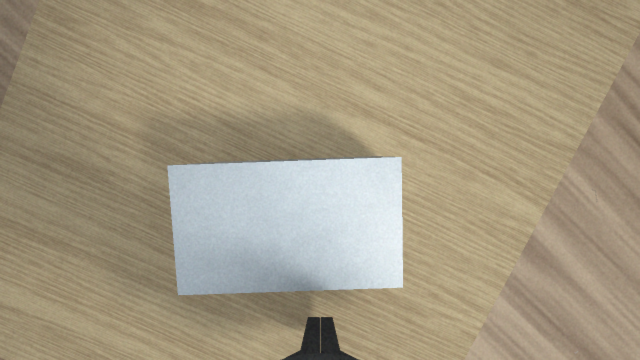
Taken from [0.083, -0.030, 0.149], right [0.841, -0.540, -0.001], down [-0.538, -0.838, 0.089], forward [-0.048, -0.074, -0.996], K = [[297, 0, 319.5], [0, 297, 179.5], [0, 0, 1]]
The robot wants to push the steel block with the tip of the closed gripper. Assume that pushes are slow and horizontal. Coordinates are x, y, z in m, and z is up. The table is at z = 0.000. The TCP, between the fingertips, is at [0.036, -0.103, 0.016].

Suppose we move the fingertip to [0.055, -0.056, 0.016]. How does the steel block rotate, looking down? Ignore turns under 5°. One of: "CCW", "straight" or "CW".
straight
